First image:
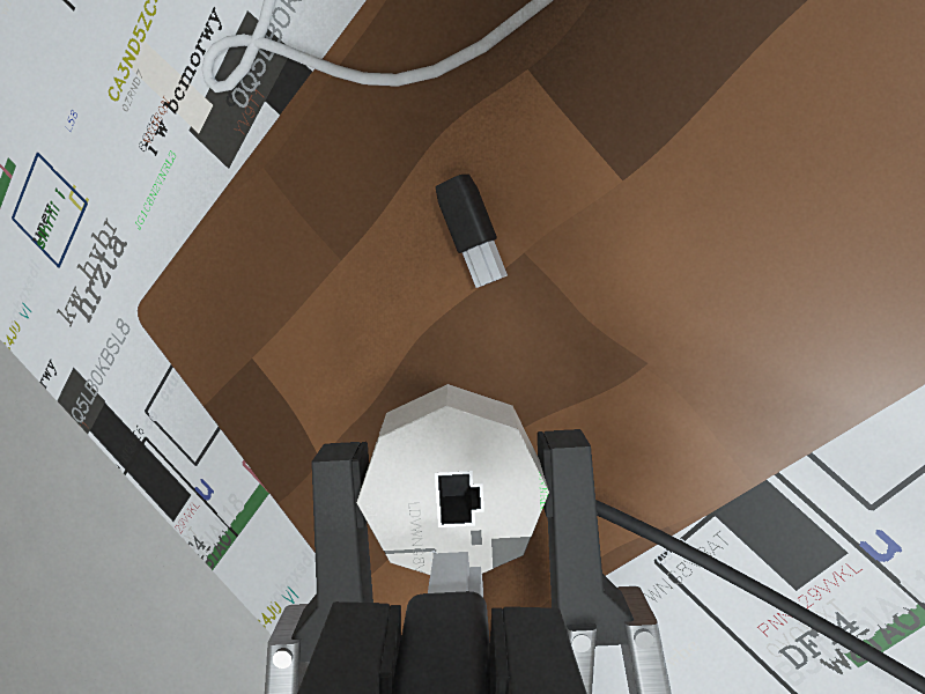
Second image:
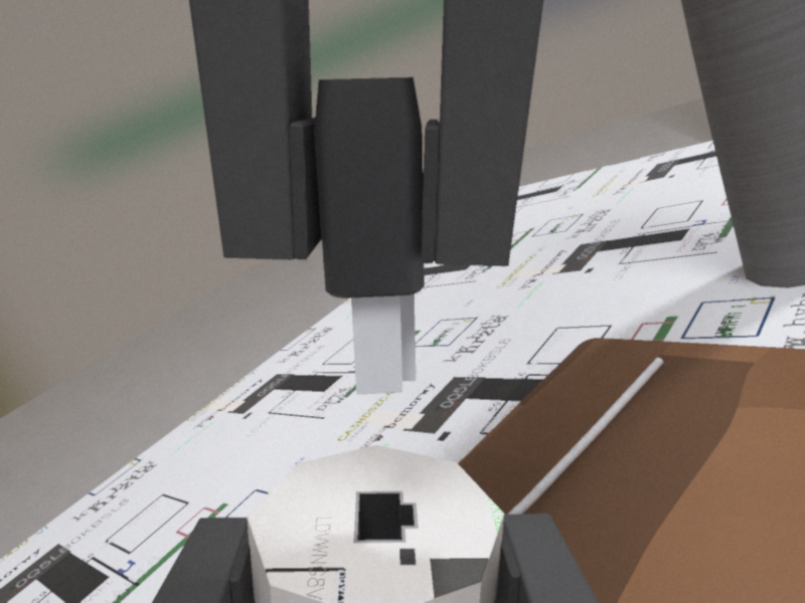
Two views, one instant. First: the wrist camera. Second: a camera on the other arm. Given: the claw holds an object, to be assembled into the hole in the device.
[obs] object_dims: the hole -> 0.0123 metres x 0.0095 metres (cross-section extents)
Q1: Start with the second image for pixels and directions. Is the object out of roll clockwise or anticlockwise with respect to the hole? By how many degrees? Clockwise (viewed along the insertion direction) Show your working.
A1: Across its tip, its midline runs from (349, 377) to (407, 374)
Matched to the hole, that would run from (349, 377) to (407, 375)
So it's rolled about 1° anticlockwise
So: 1° anticlockwise
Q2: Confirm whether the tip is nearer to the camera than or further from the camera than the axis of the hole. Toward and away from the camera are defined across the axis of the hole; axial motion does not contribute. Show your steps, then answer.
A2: The second image: tip at (378, 376), hole at (379, 515)
The first image: tip at (453, 579), hole at (455, 499)
Let g be the gap along the axis, d the offset away from the second image's camera, and s the offset to the right in the second image
s ≈ -0.3 mm
In the second image it looks 20.0 mm out along the axis: 0.79 g + 0.62 d = 20.0
In the first image it looks 14.9 mm out along the axis: 0.43 g - 0.9 d - 0.07 s = 14.9
Solving: g = 27.8 mm, d = -3.2 mm
So: nearer
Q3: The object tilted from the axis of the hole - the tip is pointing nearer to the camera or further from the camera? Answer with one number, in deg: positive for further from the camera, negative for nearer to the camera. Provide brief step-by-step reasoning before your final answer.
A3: If it were straight, the object would be seen about 64° from end-on
It's seen about 64° from end-on
Its rear end leans 64 - 64 = 0°
So: 0
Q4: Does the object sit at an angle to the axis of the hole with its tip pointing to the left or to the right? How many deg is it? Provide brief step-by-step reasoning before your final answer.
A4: Tip at (378, 376)
30 mm back along its center line: (370, 176)
If it were straight, that would be at (379, 176)
The difference has a component of 9.3 px to the left
At about 7.4 px/mm, that's 9.3 / 7.4 = 1.3 mm
Its rear end leans asin(1.3 / 30) = 2° that way, so its tip points to the right
So: 2° right
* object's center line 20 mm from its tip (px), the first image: (447, 646)
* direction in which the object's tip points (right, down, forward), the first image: [0.04, -0.24, 0.97]
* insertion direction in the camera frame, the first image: [0.00, -0.23, 0.97]
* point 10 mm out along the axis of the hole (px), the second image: (379, 465)
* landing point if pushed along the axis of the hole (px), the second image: (377, 528)
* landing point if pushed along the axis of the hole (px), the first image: (454, 512)
